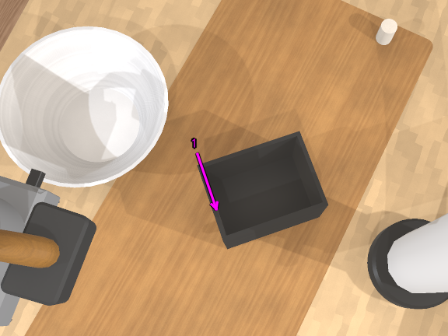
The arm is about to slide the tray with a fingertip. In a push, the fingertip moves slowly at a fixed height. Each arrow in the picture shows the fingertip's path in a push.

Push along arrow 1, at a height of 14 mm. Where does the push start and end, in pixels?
From (197, 153) to (216, 209)

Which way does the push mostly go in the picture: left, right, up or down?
down

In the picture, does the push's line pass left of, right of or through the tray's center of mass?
Left of it

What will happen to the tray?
It slides, and turns counterclockwise by about 30° (seen from above).
